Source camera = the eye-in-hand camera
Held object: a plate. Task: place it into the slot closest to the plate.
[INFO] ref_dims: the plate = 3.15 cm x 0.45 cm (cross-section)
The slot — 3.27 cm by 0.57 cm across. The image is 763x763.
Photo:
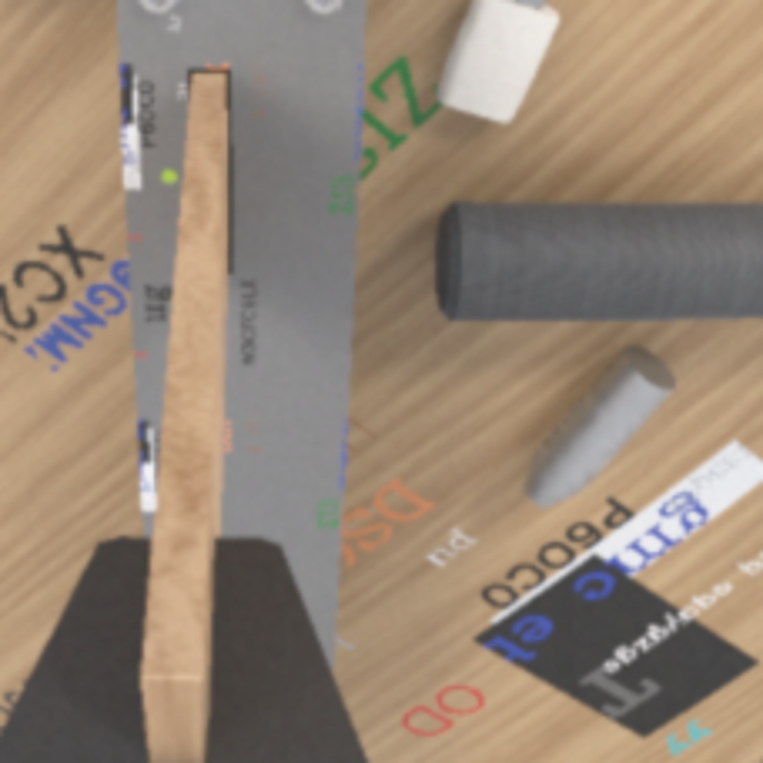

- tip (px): [210, 175]
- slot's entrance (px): [210, 175]
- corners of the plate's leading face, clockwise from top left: [192, 72], [226, 72], [228, 271], [196, 270]
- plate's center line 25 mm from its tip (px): [205, 280]
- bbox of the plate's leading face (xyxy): [192, 72, 228, 271]
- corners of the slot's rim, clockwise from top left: [187, 67], [231, 67], [232, 274], [192, 274]
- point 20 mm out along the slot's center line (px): [207, 256]
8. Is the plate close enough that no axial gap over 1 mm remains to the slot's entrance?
yes
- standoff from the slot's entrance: 0 mm
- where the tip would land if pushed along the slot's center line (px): [210, 175]
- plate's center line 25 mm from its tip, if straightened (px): [205, 280]
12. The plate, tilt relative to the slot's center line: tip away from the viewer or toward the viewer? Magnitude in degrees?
0°
